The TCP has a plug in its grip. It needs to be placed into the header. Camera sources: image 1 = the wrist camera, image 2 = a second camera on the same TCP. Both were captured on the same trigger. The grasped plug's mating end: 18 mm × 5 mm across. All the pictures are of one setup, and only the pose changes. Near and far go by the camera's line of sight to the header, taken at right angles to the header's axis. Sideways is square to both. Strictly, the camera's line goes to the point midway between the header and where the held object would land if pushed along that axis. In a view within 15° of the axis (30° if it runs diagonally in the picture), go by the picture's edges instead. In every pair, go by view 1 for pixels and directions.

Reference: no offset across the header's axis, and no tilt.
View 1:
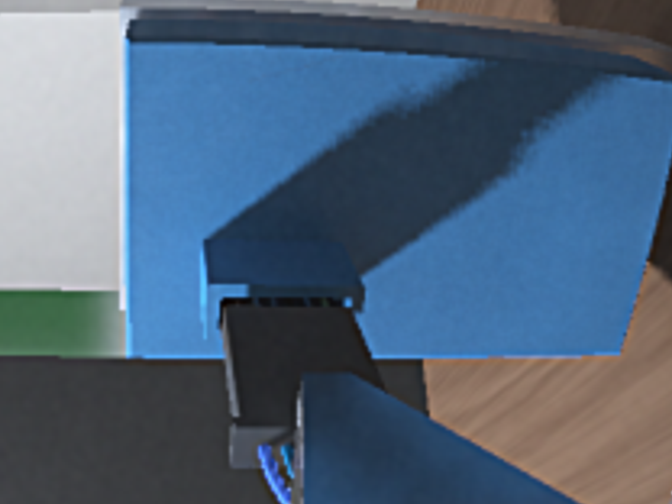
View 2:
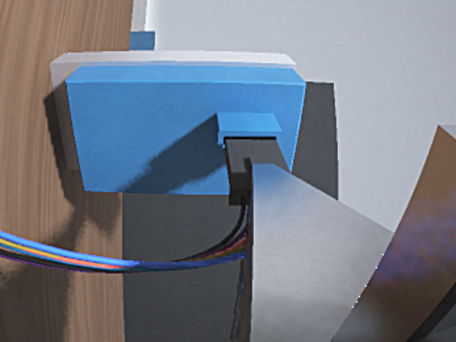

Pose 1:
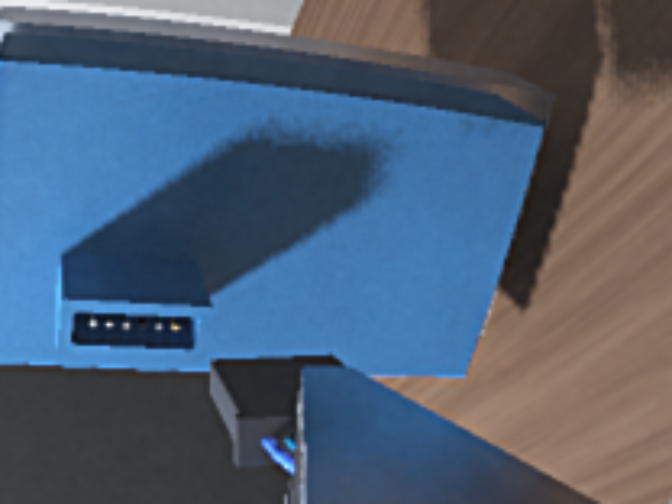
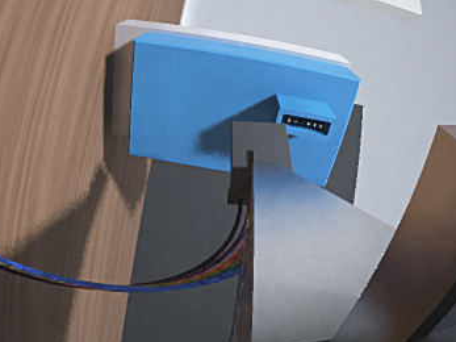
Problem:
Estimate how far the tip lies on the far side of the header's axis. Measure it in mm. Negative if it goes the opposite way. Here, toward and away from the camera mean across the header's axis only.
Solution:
+8
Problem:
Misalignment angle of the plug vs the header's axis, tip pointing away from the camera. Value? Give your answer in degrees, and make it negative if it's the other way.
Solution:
+20
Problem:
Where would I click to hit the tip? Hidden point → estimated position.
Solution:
(272,373)
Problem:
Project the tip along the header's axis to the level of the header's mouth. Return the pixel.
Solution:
(257,338)

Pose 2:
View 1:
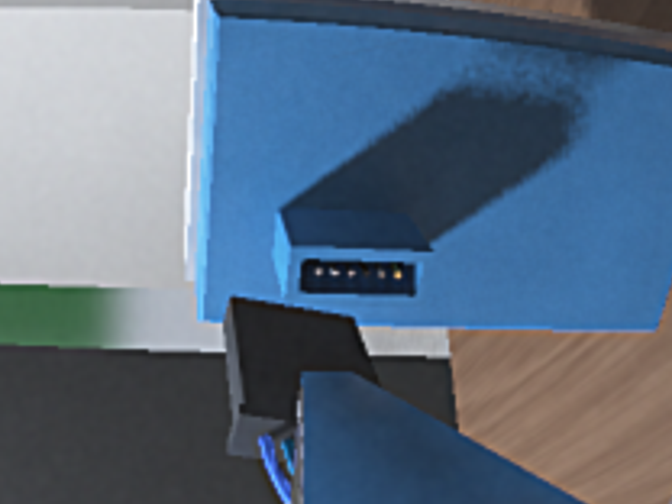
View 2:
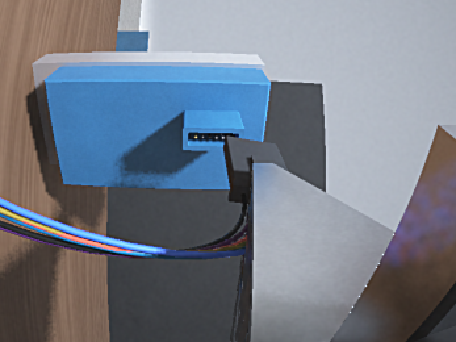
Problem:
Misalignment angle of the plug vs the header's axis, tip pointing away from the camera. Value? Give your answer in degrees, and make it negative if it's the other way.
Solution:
0
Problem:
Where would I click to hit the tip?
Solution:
(289,320)
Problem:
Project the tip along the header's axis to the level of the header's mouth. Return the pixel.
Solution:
(281,291)

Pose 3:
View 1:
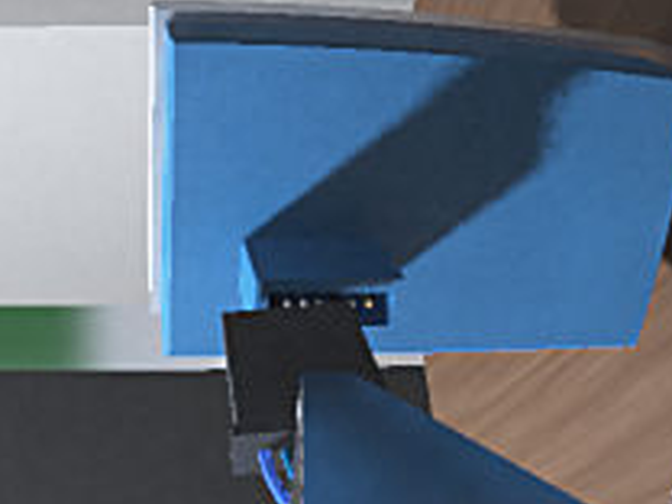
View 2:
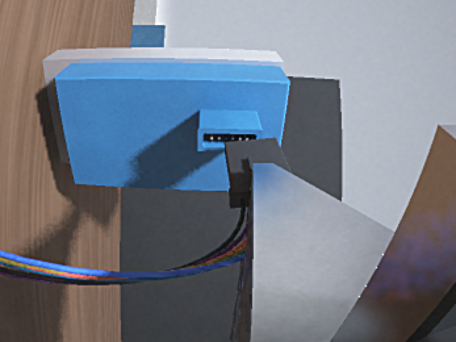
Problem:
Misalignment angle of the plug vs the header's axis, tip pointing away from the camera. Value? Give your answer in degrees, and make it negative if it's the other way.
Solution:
0
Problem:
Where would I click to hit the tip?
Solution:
(286,321)
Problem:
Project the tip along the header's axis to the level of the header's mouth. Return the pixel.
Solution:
(282,310)

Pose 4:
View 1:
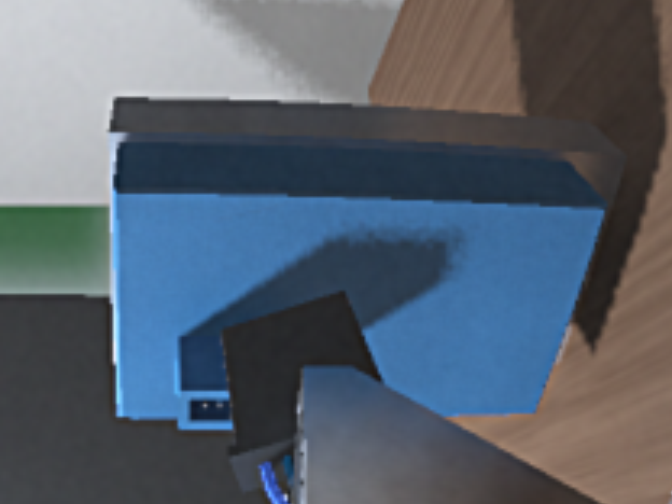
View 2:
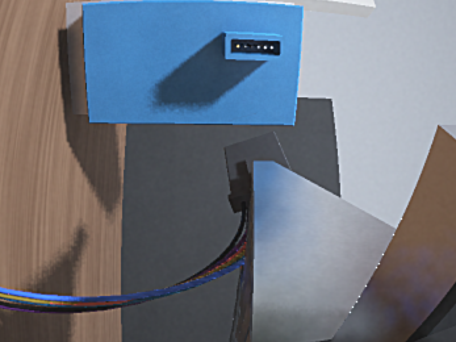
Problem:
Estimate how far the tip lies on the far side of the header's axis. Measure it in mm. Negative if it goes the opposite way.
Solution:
-30
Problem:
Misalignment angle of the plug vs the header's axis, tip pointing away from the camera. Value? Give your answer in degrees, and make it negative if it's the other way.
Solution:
+7
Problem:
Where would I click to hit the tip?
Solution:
(286,323)
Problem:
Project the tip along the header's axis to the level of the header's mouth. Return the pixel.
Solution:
(273,261)
